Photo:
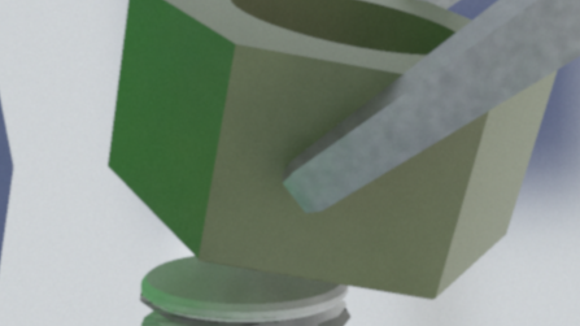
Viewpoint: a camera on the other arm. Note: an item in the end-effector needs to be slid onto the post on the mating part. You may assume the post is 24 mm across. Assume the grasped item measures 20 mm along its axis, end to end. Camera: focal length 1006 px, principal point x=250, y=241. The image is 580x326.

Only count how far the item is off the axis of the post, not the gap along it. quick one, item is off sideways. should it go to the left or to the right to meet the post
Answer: to the left
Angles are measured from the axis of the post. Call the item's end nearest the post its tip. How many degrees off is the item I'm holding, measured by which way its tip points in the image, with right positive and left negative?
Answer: -10°
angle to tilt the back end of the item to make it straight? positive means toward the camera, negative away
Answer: -11°
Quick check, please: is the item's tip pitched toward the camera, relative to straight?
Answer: No
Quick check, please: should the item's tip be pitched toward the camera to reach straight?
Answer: Yes
